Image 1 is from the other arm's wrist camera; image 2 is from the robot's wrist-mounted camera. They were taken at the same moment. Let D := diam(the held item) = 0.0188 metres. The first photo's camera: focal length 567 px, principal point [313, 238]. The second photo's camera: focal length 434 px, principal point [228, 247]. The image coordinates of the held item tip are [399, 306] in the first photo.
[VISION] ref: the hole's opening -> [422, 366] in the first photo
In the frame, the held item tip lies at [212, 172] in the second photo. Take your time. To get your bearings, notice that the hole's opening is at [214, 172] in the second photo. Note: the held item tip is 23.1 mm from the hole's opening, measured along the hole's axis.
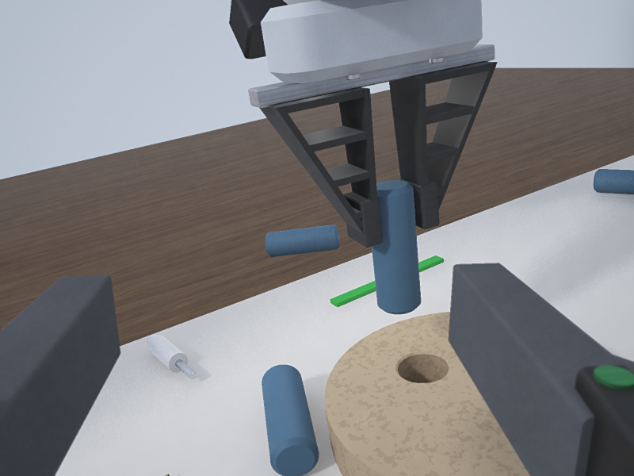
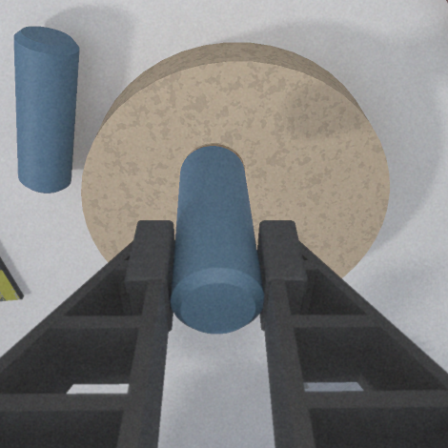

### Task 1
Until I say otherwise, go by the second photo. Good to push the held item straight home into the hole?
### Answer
No. Move the held item 1.4 cm further from the camera. Then guide it straight in.
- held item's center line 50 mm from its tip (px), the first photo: [389, 194]
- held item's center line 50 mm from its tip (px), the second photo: [217, 295]
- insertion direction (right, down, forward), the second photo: [-0.02, -0.65, 0.76]
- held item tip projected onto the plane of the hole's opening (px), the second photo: [213, 136]
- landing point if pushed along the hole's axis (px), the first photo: [404, 352]
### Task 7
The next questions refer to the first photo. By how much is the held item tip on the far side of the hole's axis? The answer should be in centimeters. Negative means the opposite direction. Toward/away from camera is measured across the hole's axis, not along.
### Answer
1.2
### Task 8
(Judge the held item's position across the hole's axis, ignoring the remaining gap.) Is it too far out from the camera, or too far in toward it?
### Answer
Too far out from the camera, 12 mm.
